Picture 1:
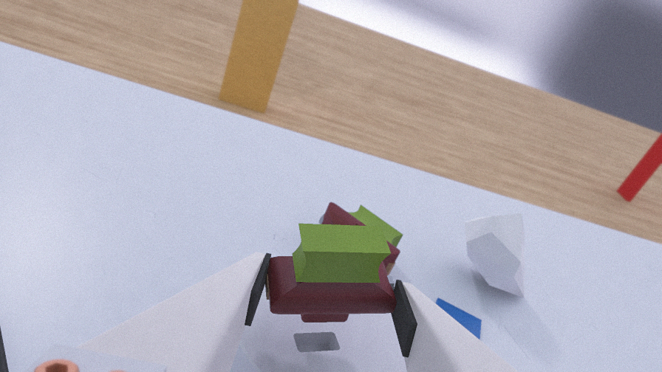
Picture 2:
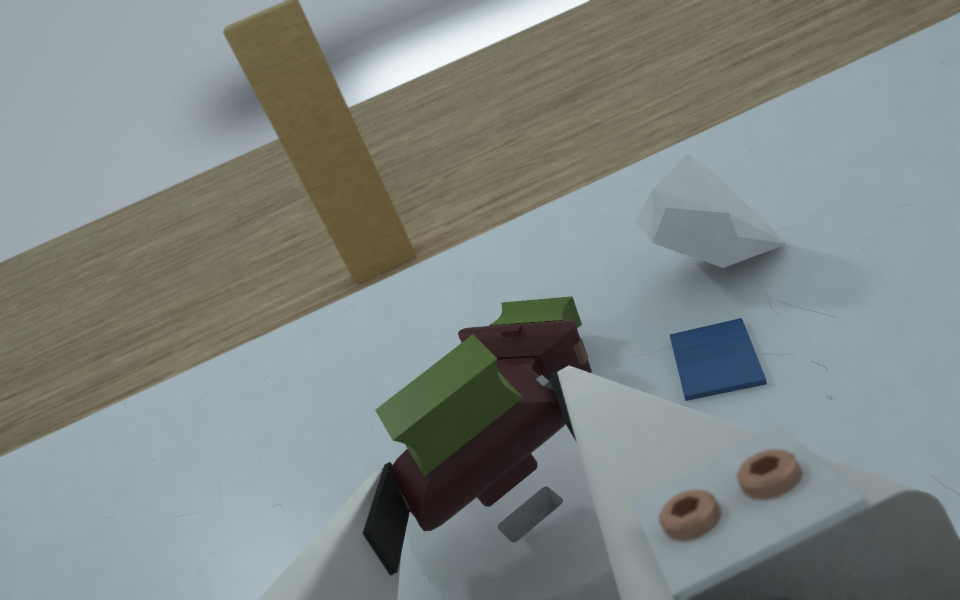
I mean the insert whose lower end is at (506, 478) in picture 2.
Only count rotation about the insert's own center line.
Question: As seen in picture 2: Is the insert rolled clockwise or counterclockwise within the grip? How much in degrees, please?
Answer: 15° counterclockwise
